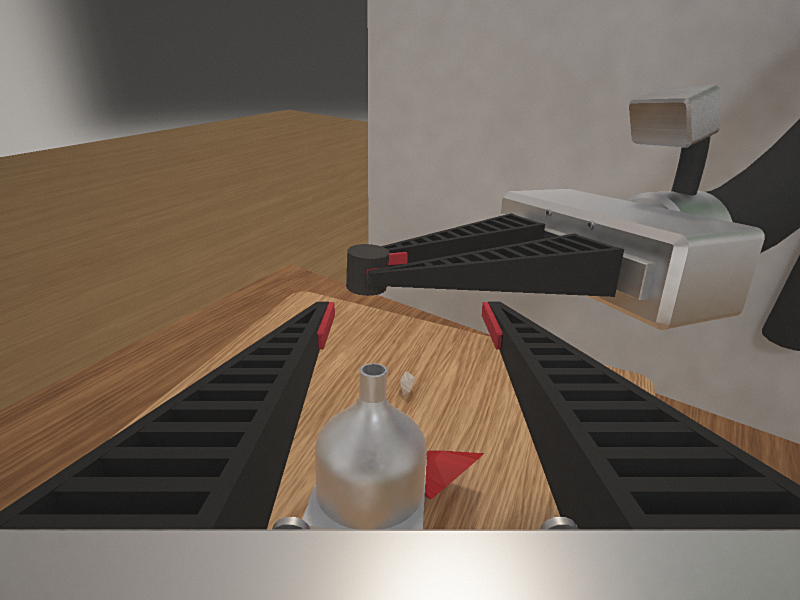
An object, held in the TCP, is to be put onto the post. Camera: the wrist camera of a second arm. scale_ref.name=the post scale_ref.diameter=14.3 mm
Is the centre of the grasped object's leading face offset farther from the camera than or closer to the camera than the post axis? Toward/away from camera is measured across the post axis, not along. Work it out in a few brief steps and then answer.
Leading end at (366, 287), post at (373, 369)
Gap along the axis ≈ 43.9 mm
Pushed straight on, it lands at (364, 366)
Its miss has a component of 2.6 px farther from the camera
Scale that way ≈ 0.95 px/mm
Offset = 2.6 / 0.95 = 2.7 mm
=> Farther

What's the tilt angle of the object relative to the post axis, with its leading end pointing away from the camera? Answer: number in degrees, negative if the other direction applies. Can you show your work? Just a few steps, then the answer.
Leading end at (366, 287)
10 mm back along its center line: (367, 267)
If it were straight, that would be at (366, 267)
The difference has a component of 0.6 px closer to the camera
At about 0.61 px/mm, that's 0.6 / 0.61 = 1.0 mm
Its back end leans asin(1.0 / 10) = 6° that way, so its leading end points farther from the camera
=> 6

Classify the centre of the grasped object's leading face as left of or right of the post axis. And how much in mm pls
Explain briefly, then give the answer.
Leading end at (366, 287), post at (373, 369)
Gap along the axis ≈ 43.9 mm
Pushed straight on, it lands at (364, 366)
Its miss has a component of 9.1 px left
Scale that way ≈ 1.94 px/mm
Offset = 9.1 / 1.94 = 4.7 mm
=> 4.7 mm left
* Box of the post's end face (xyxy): [359, 363, 387, 376]
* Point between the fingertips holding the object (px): (359, 269)
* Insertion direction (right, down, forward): [-0.05, 0.93, 0.35]
